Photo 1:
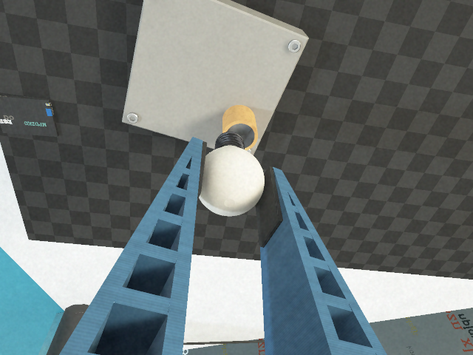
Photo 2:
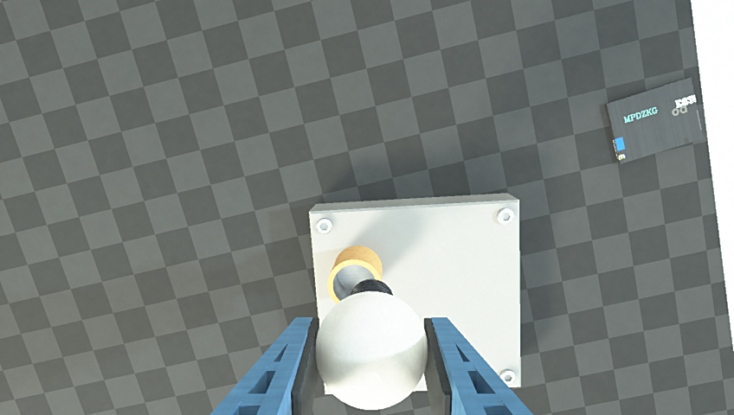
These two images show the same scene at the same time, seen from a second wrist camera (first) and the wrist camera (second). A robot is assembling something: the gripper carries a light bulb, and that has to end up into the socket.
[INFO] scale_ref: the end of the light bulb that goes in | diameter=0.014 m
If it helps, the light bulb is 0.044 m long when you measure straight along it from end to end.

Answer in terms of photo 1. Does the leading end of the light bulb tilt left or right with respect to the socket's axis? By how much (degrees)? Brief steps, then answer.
Leading end at (229, 143)
30 mm back along its center line: (229, 180)
If it were straight, that would be at (231, 182)
The difference has a component of 1.3 px left
At about 2.49 px/mm, that's 1.3 / 2.49 = 0.5 mm
Its tail end leans asin(0.5 / 30) = 1° that way, so its leading end points right
=> 1 deg right
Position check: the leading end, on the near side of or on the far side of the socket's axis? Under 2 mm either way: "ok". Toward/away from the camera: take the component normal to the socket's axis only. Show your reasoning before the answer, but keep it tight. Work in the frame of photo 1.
Photo 1: leading end at (229, 143), socket at (240, 136)
Photo 2: leading end at (371, 298), socket at (354, 285)
Let g be the gap along the axis, d the offset away from photo 1's camera, and s the offset to the right in photo 1
s ≈ -5.4 mm
In photo 1 it looks 3.0 mm out along the axis: 0.5 g + 0.87 d + 0.03 s = 3.0
In photo 2 it looks 2.9 mm out along the axis: 0.35 g - 0.74 d + 0.58 s = 2.9
Solving: g = 11.2 mm, d = -2.8 mm
=> Near side
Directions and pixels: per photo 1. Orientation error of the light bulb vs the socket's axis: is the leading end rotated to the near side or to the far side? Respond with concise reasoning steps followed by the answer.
Leading end at (229, 143)
30 mm back along its center line: (229, 180)
If it were straight, that would be at (231, 182)
The difference has a component of 2.3 px to the near side
At about 1.98 px/mm, that's 2.3 / 1.98 = 1.2 mm
Its tail end leans asin(1.2 / 30) = 2° that way, so its leading end points to the far side
=> Far side
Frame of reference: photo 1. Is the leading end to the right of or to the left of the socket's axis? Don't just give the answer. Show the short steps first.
Leading end at (229, 143), socket at (240, 136)
Gap along the axis ≈ 11.4 mm
Pushed straight in, it lands at (229, 132)
Its miss has a component of 10.6 px left
Scale that way ≈ 1.97 px/mm
Offset = 10.6 / 1.97 = 5.4 mm
=> Left
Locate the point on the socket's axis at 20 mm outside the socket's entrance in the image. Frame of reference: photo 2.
(349, 309)
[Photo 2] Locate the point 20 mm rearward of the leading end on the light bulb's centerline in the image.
(371, 328)
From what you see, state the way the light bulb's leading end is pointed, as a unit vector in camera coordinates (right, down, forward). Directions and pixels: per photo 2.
[0.00, -0.20, 0.98]
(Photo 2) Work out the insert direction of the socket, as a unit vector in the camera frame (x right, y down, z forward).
[0.03, -0.17, 0.98]
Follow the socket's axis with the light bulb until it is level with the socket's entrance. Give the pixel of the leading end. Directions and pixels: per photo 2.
(372, 286)
